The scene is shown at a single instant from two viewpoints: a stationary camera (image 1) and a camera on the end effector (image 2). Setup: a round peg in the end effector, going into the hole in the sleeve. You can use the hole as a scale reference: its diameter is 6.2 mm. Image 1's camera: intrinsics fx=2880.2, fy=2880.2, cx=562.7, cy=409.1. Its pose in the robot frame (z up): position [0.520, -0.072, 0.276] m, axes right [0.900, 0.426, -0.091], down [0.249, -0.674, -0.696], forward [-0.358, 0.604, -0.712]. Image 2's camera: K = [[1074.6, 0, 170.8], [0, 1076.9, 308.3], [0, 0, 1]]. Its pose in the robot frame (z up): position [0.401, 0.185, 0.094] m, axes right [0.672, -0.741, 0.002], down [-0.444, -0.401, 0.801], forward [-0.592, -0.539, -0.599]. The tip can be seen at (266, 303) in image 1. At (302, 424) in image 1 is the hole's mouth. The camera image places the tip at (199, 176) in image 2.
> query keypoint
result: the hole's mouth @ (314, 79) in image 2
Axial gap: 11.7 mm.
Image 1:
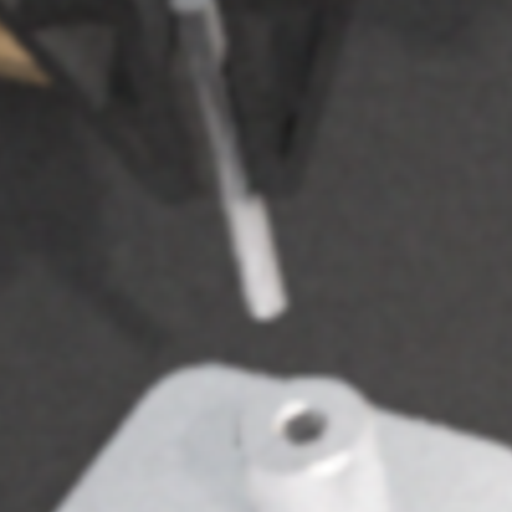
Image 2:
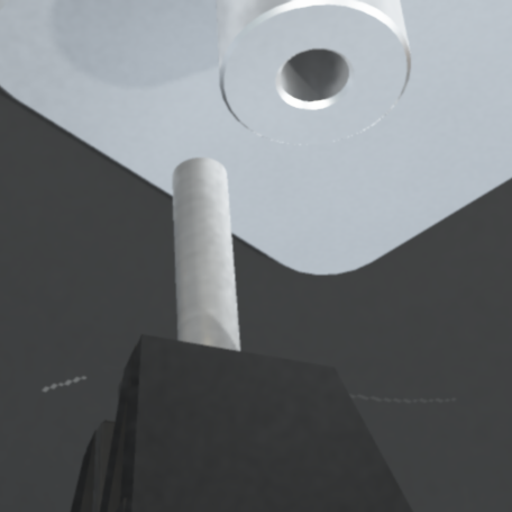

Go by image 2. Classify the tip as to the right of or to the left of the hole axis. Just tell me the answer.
left
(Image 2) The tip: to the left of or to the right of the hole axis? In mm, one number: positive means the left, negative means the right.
11
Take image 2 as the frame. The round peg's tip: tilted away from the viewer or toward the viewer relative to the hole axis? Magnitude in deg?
toward, 1 degree
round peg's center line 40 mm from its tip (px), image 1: (206, 60)
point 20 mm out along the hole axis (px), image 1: (277, 309)
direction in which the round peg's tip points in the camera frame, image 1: [0.10, 0.68, 0.73]
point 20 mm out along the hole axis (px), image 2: (335, 250)
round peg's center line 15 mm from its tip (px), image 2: (207, 323)
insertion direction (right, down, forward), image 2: [0.00, -0.80, 0.60]
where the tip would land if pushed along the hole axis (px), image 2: (197, 82)
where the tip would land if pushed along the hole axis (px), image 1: (281, 369)
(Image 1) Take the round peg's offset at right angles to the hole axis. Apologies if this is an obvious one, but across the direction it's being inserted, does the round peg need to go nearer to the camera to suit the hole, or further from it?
nearer
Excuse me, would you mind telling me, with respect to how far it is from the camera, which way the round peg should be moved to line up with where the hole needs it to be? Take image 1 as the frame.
Nearer the camera
